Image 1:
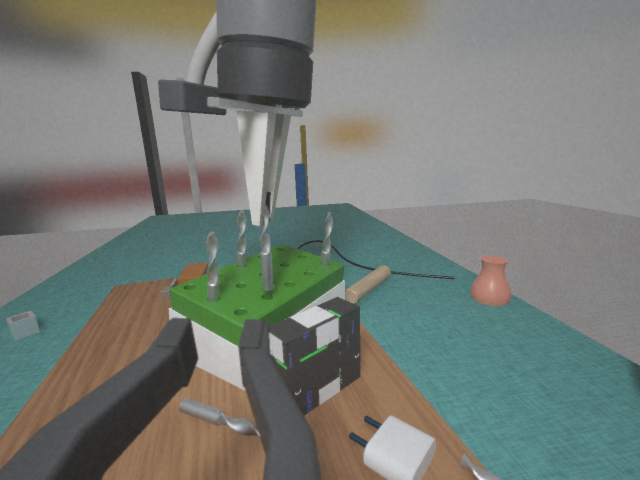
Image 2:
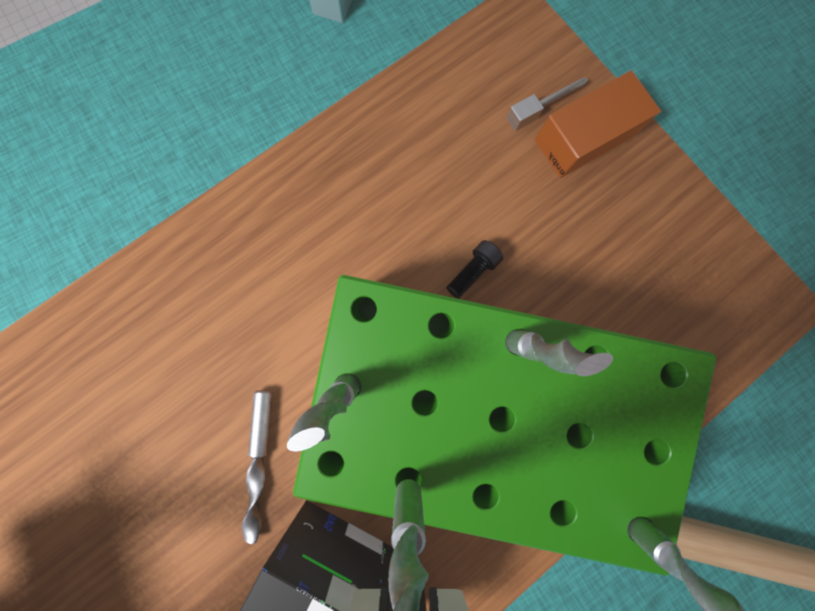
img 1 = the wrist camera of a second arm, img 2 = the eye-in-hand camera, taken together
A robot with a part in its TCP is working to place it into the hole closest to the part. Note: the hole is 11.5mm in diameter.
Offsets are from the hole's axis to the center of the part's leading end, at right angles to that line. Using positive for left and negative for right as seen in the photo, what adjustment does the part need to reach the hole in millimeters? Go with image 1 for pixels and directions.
+0.7 mm

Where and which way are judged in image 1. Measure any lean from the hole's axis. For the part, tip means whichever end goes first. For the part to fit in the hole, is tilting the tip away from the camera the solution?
Yes

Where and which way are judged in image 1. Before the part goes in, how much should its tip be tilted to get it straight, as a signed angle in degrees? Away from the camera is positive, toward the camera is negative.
+3°

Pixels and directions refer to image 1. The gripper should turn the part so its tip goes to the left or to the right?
So the tip goes to the left.

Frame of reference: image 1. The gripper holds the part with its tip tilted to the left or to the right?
The tip is tilted to the right.

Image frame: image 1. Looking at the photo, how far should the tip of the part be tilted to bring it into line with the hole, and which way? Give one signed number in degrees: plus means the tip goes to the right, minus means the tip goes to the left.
-5°
